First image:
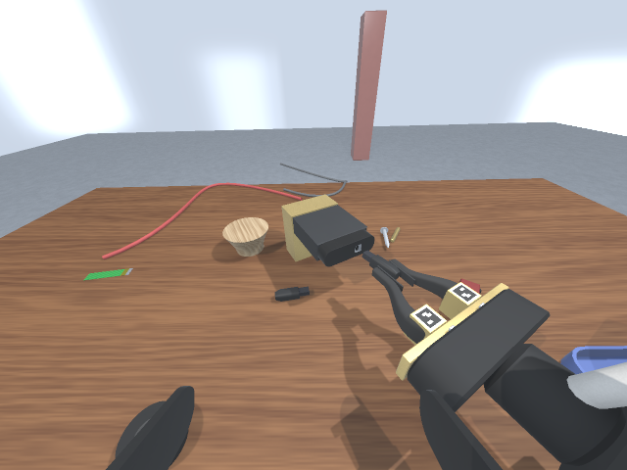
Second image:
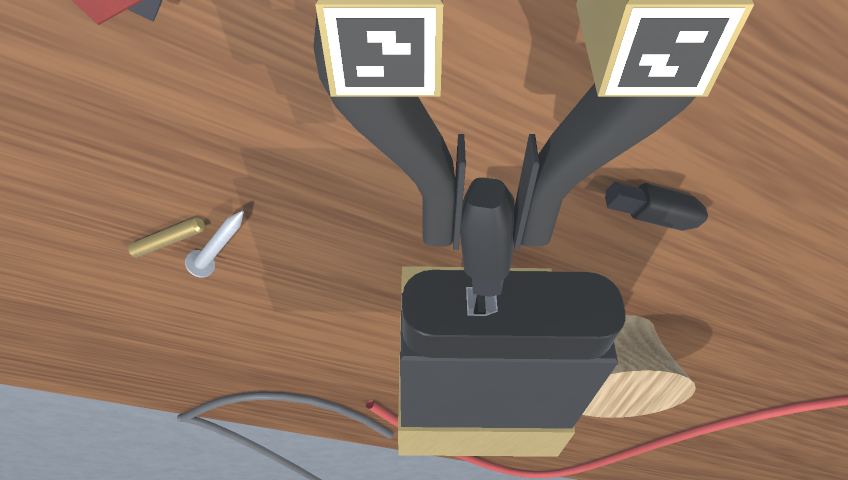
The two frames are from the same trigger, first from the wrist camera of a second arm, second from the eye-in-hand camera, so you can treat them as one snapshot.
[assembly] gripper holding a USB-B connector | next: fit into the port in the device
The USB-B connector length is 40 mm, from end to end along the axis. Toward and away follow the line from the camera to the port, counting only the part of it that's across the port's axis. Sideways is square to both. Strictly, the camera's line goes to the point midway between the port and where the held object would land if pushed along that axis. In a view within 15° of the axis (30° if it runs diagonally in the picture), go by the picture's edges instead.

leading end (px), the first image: (364, 254)
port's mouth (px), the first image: (357, 248)
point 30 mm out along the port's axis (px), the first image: (377, 265)
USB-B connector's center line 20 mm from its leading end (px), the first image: (380, 264)
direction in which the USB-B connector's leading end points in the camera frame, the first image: [-0.59, -0.45, 0.68]
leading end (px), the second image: (489, 283)
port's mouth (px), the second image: (481, 301)
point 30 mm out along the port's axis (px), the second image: (494, 241)
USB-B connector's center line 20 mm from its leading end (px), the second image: (487, 243)
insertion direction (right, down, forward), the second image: [-0.03, 0.58, 0.81]
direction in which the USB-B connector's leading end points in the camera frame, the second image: [0.11, 0.56, 0.82]
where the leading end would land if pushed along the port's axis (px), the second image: (484, 305)
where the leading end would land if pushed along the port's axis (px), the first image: (357, 247)
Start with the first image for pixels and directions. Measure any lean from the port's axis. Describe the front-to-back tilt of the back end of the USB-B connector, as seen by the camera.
Leaning away from the camera
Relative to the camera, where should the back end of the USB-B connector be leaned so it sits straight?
Toward the camera
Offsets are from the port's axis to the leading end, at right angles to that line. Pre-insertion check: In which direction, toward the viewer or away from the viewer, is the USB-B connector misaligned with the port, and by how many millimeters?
Toward the viewer, 1.5 mm
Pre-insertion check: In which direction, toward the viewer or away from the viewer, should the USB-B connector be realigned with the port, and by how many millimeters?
Away from the viewer, 1.5 mm
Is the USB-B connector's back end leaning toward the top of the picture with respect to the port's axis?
yes
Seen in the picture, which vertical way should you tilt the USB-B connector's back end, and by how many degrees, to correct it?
Down, 6.6°
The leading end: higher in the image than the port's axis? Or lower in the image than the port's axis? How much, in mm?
0.3 mm higher
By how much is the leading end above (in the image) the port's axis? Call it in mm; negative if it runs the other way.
0.3
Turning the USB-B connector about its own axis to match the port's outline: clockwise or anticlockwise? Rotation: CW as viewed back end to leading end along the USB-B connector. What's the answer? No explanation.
anticlockwise
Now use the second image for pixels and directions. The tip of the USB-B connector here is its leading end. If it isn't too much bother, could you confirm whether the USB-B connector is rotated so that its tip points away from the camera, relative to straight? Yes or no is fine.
Yes
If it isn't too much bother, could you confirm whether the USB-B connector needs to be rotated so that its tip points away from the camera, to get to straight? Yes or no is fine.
No
